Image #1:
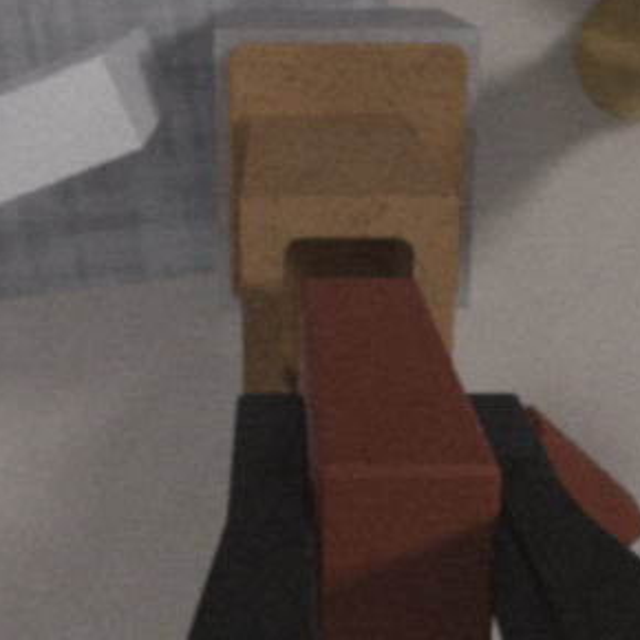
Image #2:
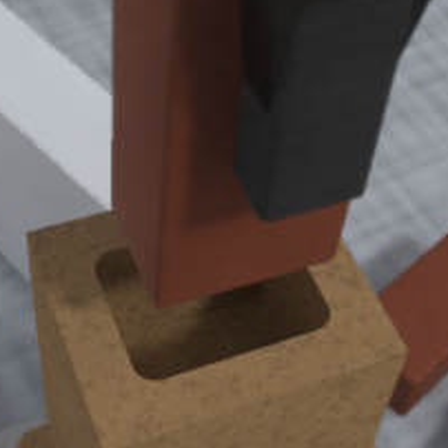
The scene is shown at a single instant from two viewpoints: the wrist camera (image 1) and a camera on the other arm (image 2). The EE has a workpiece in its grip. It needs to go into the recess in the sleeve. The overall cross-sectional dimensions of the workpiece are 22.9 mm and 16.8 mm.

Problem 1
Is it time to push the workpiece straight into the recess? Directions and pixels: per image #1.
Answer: Yes. It's lined up and straight, so guide it straight in.
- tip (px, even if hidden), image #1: (356, 351)
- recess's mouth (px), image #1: (348, 317)
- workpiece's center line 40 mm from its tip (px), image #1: (396, 535)
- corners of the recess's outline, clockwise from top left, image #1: (283, 237), (415, 237), (410, 393), (283, 393)
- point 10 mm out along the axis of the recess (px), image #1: (353, 346)
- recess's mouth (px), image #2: (211, 289)
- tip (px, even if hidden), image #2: (222, 232)
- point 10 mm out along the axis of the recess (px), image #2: (216, 242)
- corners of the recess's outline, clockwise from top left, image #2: (88, 257), (273, 206), (338, 323), (140, 386)
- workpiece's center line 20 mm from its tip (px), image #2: (238, 115)
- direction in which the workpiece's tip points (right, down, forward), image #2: [-0.09, 0.65, 0.75]
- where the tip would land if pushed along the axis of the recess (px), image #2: (215, 290)
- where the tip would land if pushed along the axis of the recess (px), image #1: (350, 314)
